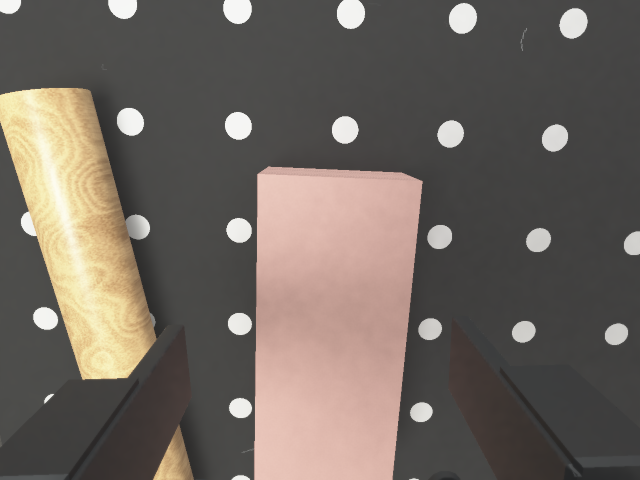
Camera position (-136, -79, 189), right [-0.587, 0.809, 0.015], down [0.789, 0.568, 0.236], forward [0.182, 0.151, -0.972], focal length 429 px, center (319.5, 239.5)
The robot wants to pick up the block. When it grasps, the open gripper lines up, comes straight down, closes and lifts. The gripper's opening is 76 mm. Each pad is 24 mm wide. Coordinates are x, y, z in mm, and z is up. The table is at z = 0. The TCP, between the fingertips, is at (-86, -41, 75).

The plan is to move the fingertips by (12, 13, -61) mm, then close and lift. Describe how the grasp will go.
It's held firmly, and lifts cleanly.
